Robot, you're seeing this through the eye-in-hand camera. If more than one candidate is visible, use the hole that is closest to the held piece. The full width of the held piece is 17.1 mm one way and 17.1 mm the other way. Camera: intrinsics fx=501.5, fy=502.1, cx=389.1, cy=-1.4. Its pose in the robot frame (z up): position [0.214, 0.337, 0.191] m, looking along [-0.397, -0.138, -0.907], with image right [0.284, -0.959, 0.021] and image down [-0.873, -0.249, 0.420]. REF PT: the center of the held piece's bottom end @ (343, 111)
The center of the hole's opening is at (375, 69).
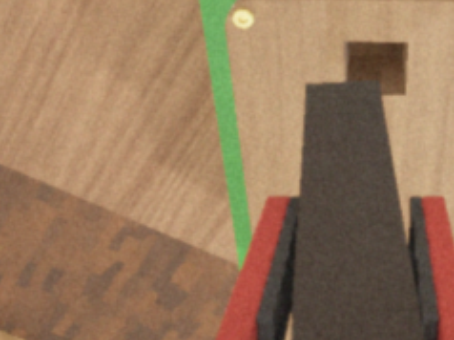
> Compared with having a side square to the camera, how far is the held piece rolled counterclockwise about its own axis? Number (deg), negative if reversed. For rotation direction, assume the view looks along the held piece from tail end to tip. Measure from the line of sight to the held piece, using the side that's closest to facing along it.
-2

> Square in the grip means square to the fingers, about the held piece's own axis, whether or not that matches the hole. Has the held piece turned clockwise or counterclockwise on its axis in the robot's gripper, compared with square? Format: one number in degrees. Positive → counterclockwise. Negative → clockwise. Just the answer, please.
0

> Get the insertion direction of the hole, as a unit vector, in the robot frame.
[0.00, 0.00, -1.00]

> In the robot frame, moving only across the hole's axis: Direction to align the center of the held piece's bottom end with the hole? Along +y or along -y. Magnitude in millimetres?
7.8 mm -y

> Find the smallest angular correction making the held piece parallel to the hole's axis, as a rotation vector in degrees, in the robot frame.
[-5, -1, 0]

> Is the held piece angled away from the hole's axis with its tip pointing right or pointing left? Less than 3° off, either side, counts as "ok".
Left

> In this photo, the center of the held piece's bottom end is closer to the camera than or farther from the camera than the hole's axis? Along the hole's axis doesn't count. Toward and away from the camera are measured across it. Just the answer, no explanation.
Closer

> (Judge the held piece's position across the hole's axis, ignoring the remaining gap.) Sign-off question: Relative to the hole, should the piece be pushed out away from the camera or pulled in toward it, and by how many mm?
Out away from the camera, 1.1 mm

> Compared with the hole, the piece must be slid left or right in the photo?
Right

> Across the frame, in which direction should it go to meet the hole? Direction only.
right

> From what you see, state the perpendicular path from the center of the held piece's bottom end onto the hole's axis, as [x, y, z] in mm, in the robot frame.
[0.6, -7.8, 0.0]

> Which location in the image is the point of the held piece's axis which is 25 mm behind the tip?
(347, 191)

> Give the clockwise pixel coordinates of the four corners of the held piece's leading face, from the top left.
(305, 83), (379, 79), (378, 137), (308, 141)

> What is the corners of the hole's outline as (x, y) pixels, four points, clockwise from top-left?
(343, 41), (408, 41), (406, 95), (344, 95)

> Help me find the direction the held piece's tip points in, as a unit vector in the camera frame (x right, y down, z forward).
[-0.12, -0.42, 0.90]

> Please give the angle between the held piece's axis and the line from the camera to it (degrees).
37

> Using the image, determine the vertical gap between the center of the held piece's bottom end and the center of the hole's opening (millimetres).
20.9

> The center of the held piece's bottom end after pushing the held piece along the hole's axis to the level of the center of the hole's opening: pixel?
(348, 64)

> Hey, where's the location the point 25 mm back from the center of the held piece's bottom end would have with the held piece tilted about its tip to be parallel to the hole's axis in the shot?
(335, 191)
